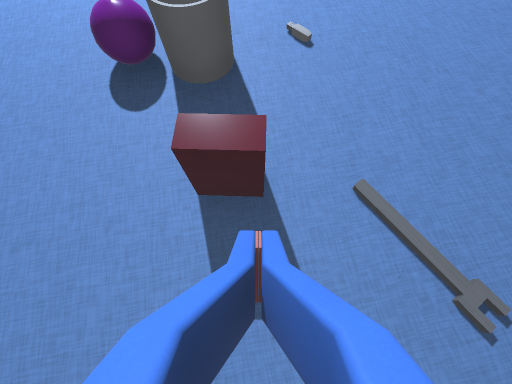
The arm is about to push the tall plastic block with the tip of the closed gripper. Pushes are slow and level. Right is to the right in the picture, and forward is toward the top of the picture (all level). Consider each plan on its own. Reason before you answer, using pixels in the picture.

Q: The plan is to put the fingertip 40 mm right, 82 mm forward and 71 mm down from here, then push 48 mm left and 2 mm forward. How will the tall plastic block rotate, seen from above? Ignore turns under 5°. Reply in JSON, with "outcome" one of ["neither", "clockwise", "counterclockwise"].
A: Center of mass: (226, 161)
Path: (307, 167) to (248, 165)
Looking along the push, its line passes 14 mm left of the center of mass.
Pushing on the left turns it clockwise.
Answer: {"outcome": "clockwise"}

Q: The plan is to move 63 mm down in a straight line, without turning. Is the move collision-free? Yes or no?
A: Path of the gripper's tip: (258, 256) to (258, 270)
Height above the table: 133 mm to 70 mm
Nothing is in the way.
Answer: Yes

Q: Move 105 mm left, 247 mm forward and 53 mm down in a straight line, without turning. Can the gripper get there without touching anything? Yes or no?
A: Path of the gripper's tip: (258, 256) to (154, 14)
Height above the table: 133 mm to 80 mm
After 259 mm, a finger hits the mug at (162, 6).
Answer: No

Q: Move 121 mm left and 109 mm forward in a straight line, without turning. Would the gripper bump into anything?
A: Path of the gripper's tip: (258, 256) to (55, 71)
Height above the table: 133 mm to 133 mm
Nothing is in the way.
Answer: No
